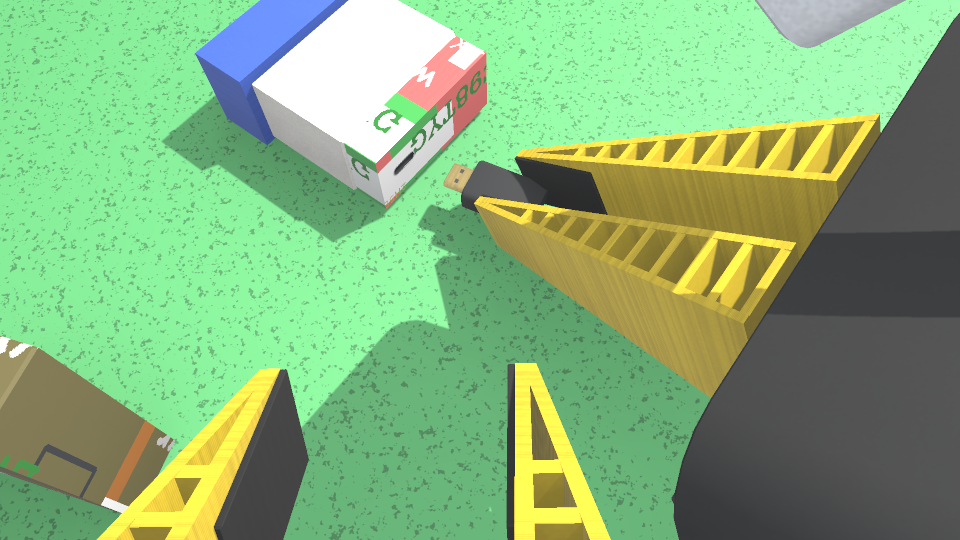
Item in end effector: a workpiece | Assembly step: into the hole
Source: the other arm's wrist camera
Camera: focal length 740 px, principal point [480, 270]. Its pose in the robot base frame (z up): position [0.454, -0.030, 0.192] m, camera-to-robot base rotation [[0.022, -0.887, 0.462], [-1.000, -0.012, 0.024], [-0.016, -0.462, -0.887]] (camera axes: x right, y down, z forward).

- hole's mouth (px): [404, 163]
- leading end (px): [449, 174]
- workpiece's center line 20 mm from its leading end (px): [512, 198]
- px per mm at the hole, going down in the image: 3.4
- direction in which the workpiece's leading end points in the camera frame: [-0.91, -0.37, 0.20]
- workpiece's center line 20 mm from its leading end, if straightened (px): [504, 209]
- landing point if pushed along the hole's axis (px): [415, 153]
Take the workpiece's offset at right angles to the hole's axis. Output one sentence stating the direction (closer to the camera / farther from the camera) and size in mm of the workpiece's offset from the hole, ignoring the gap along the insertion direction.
The workpiece is 3.2 mm farther from the camera.
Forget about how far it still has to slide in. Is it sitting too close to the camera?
No
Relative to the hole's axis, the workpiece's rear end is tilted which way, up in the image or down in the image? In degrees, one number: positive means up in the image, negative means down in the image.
10.7
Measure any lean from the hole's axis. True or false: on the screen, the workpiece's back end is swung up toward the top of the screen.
True
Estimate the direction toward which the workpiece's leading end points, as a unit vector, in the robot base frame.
[0.40, 0.91, 0.01]
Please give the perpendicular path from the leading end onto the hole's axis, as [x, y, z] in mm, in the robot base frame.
[-4.2, 3.1, 0.9]
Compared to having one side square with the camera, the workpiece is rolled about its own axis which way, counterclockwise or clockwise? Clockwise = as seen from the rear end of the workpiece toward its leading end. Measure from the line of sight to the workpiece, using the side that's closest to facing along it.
clockwise
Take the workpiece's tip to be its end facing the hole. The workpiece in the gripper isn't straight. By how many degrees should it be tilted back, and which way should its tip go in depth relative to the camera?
6.1°, tip away from the camera
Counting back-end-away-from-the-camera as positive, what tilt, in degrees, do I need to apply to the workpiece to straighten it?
-6.1 degrees
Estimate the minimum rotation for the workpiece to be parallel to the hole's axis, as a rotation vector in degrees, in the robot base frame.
[0, 0, -12]
